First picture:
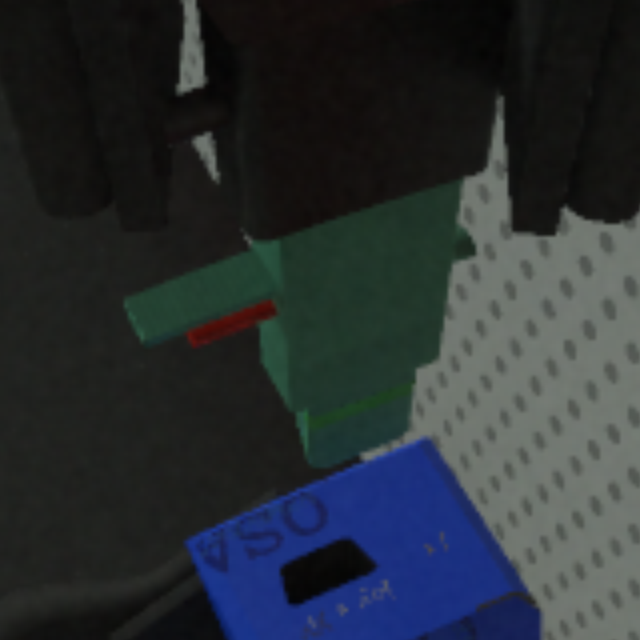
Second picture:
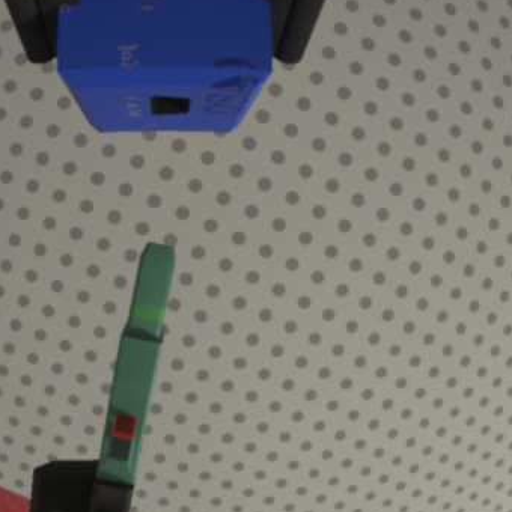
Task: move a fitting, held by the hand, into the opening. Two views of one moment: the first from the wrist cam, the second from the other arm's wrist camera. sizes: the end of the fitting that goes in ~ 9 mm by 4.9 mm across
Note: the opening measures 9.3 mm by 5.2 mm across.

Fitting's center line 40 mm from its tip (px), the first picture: (356, 115)
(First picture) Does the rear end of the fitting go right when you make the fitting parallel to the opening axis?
No
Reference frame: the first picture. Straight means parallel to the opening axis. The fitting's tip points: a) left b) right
a
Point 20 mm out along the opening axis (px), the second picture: (170, 251)
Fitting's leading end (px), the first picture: (349, 437)
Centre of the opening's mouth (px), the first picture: (324, 569)
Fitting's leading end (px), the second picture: (161, 245)
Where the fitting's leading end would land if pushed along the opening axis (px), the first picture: (373, 559)
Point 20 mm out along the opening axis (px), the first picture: (290, 442)
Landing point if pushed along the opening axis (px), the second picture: (161, 115)
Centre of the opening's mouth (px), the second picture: (170, 106)
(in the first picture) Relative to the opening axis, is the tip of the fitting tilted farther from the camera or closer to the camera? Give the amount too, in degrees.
Farther, 10°
